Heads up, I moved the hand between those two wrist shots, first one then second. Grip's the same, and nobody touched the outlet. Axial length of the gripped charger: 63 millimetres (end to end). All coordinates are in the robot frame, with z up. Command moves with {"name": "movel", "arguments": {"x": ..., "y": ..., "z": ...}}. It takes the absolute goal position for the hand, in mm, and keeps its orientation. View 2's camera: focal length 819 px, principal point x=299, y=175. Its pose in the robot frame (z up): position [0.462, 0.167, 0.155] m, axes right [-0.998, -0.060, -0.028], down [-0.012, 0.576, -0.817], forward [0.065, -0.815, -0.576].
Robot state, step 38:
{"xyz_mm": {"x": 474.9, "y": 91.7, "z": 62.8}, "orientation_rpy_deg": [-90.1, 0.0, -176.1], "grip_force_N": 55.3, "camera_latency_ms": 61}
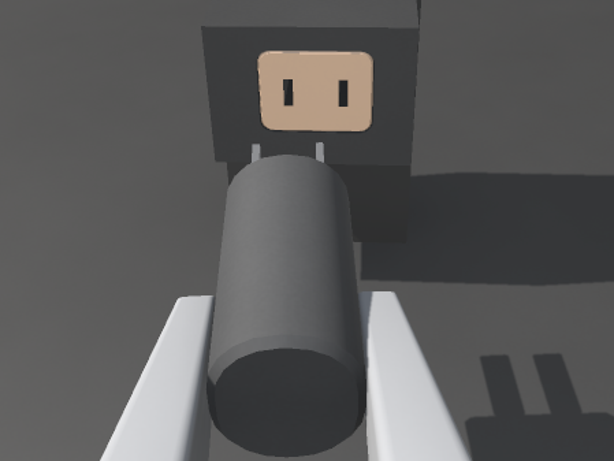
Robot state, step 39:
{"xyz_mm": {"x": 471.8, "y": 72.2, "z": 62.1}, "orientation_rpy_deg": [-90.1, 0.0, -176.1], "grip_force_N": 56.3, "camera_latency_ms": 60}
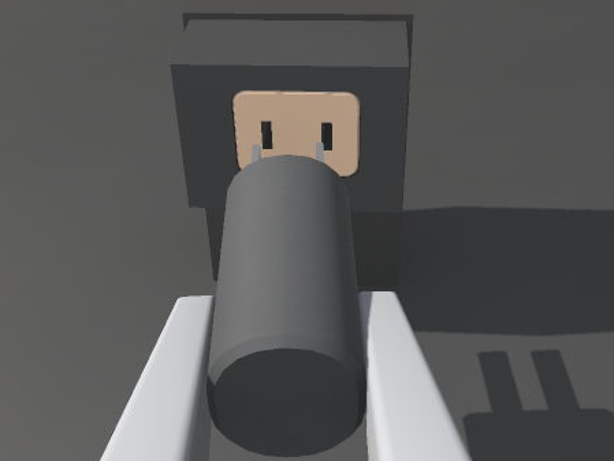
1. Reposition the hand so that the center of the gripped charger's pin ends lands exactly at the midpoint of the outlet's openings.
{"name": "movel", "arguments": {"x": 470.5, "y": 64.9, "z": 62.1}}
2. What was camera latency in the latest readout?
60 ms
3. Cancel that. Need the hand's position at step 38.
{"x": 474.9, "y": 91.7, "z": 62.8}
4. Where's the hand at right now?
{"x": 471.8, "y": 72.2, "z": 62.1}
